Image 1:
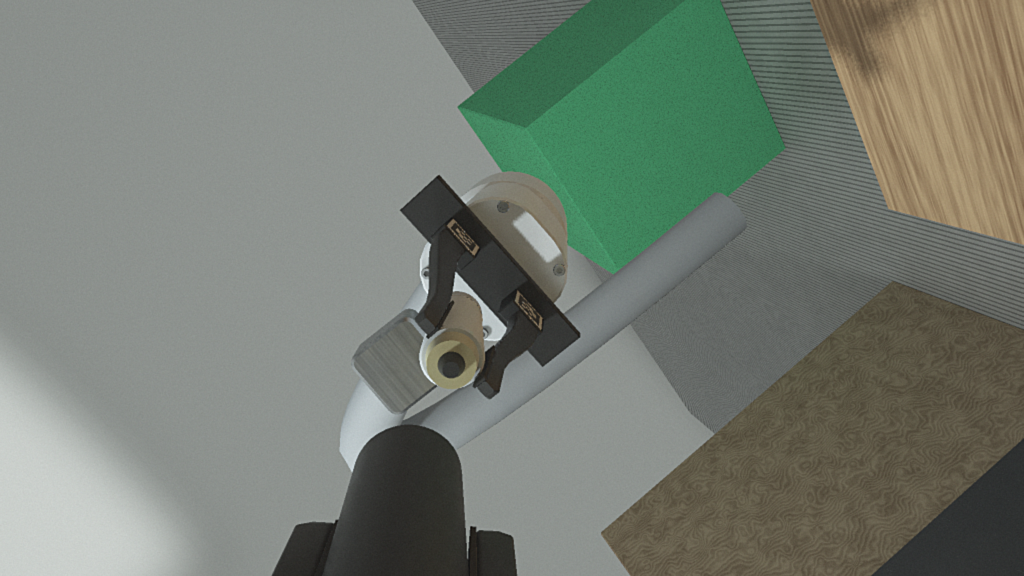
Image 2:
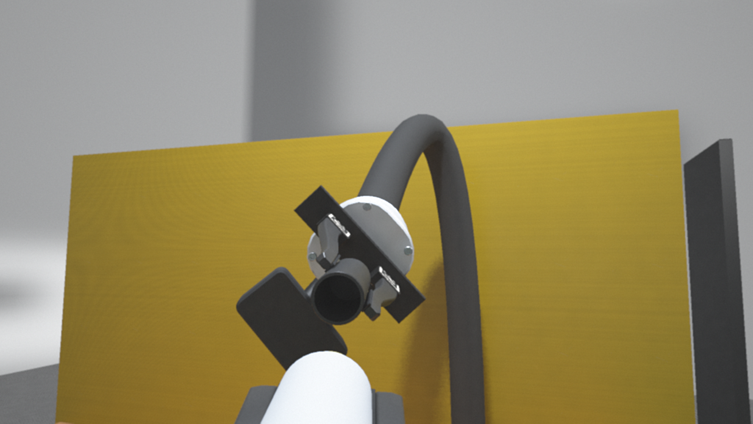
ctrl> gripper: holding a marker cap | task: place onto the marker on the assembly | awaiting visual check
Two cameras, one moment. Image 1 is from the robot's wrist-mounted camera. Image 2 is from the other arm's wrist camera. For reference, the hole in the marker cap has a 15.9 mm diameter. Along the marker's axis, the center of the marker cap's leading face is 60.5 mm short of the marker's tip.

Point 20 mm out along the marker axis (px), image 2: (335, 348)
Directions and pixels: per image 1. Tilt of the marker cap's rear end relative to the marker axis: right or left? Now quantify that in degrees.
3° right
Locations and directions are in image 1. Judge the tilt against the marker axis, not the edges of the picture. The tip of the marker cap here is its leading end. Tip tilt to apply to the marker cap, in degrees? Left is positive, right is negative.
-3°
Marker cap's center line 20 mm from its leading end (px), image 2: (343, 289)
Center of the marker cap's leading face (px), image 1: (408, 474)
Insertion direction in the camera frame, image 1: [-0.06, -0.15, 0.99]
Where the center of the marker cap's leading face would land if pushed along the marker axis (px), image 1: (429, 377)
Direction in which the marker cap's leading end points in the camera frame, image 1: [-0.10, -0.18, 0.98]
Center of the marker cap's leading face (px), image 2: (337, 298)
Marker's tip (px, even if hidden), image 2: (330, 374)
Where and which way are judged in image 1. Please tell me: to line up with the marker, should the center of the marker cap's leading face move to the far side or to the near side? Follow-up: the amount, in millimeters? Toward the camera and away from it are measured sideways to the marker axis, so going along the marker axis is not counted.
2.7 mm to the near side
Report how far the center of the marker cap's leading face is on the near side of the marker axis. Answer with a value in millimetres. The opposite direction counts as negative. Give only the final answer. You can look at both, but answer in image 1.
-2.7
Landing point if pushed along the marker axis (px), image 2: (321, 350)
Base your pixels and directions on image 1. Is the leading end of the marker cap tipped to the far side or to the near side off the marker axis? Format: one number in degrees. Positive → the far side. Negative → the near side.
-1
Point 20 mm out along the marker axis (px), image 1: (448, 393)
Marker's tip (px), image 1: (450, 370)
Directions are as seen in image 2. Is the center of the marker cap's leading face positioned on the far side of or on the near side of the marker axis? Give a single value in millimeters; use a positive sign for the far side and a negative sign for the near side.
-4.7
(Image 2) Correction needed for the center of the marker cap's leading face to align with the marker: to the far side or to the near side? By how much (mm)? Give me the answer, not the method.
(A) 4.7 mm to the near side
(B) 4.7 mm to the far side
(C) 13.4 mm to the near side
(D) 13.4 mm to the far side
B
